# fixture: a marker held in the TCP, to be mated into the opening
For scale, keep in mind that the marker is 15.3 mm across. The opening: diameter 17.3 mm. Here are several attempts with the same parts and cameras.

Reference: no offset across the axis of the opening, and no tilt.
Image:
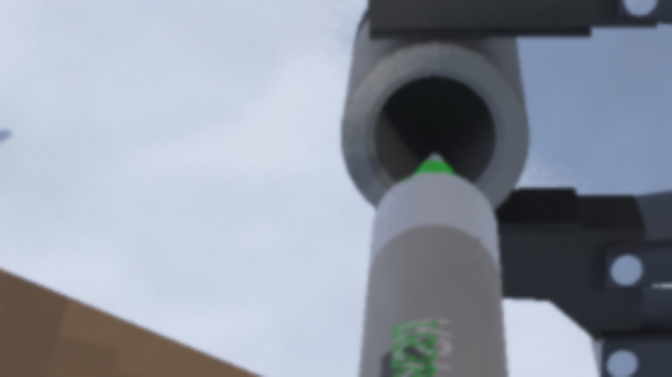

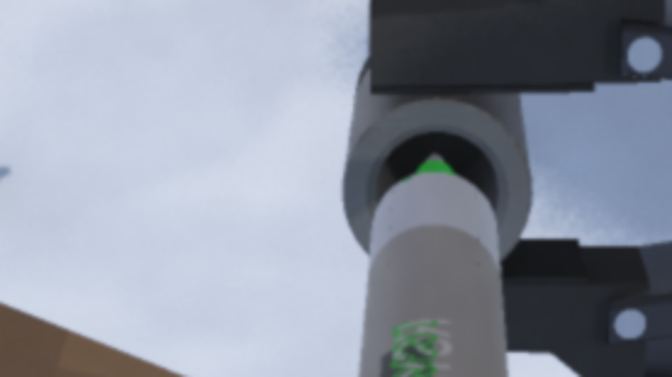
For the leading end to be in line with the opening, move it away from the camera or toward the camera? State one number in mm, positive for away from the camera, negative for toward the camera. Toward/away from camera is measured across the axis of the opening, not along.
6.0
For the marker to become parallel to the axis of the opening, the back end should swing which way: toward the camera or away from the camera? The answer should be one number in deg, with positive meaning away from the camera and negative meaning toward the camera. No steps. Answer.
0
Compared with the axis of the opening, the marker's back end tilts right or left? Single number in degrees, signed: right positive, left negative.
0
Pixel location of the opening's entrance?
(437, 195)
